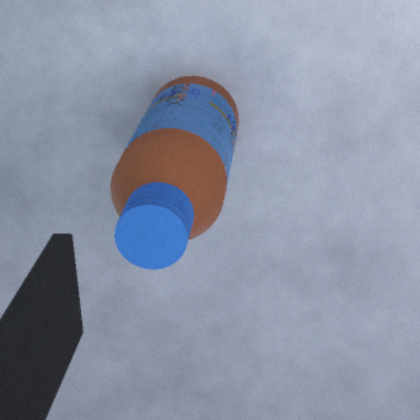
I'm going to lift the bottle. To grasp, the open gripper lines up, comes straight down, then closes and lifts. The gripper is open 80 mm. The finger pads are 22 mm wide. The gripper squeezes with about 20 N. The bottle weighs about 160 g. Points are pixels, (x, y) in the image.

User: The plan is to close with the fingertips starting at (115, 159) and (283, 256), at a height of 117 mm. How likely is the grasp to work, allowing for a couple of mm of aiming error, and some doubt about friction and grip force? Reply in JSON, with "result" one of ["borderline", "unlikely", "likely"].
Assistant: {"result": "likely"}
